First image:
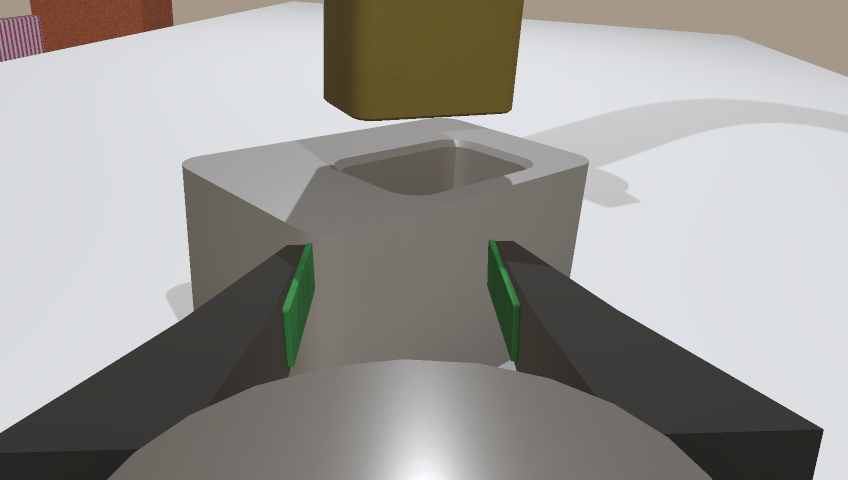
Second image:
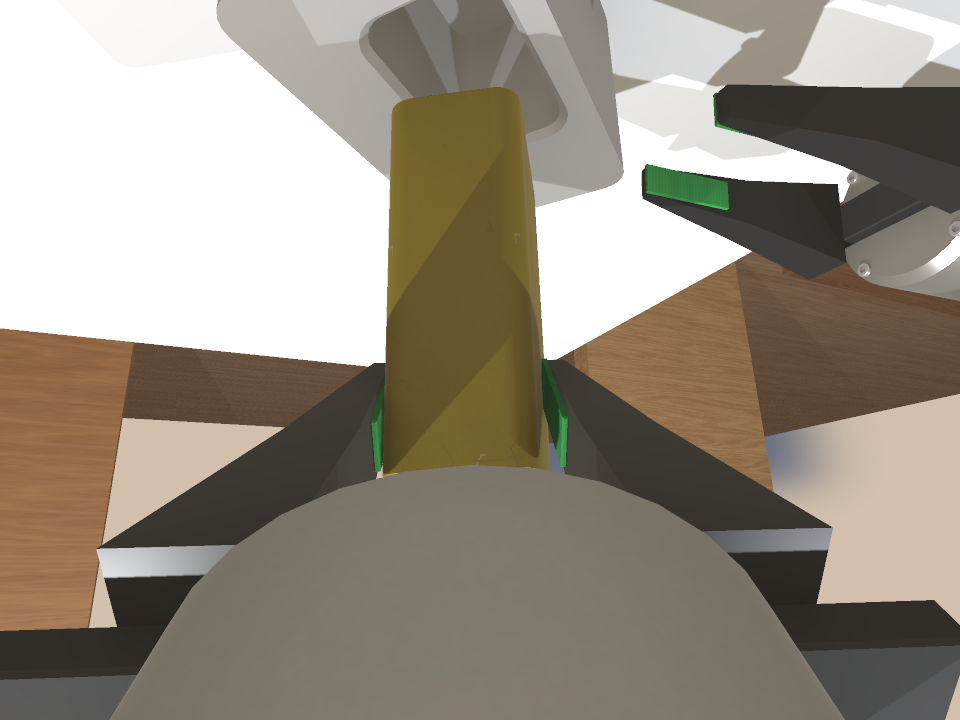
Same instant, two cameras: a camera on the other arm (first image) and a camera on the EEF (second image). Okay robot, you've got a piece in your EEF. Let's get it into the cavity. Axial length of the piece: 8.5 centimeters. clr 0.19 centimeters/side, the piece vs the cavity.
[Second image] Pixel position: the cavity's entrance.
(472, 85)
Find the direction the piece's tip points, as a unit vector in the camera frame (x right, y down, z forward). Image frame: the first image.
[-0.06, 0.92, 0.39]
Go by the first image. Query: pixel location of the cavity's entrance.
(436, 163)
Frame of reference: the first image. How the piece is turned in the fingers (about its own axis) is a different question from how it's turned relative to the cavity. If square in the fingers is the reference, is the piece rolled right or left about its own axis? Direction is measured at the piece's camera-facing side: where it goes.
Right
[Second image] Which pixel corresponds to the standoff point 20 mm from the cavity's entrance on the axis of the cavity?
(473, 150)
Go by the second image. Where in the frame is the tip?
(470, 157)
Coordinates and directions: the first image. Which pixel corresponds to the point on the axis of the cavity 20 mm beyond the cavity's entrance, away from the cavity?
(441, 96)
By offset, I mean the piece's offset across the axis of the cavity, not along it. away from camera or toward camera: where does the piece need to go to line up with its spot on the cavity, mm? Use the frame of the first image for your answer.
away from camera, 1.4 mm
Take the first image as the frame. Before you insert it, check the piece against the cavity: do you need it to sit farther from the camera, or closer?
Farther
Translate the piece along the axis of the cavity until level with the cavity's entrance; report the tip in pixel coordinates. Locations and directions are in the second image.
(469, 103)
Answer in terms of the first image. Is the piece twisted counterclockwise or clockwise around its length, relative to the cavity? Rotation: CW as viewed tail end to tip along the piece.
Clockwise
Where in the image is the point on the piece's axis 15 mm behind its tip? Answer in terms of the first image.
(421, 52)
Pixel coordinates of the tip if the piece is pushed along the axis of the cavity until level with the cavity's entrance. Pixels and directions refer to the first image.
(414, 163)
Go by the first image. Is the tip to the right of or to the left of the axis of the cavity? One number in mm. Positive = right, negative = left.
-6.7
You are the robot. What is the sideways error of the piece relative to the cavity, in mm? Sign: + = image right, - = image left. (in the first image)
-6.7 mm
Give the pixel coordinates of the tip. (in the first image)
(417, 105)
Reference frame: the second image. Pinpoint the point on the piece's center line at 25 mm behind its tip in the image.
(472, 243)
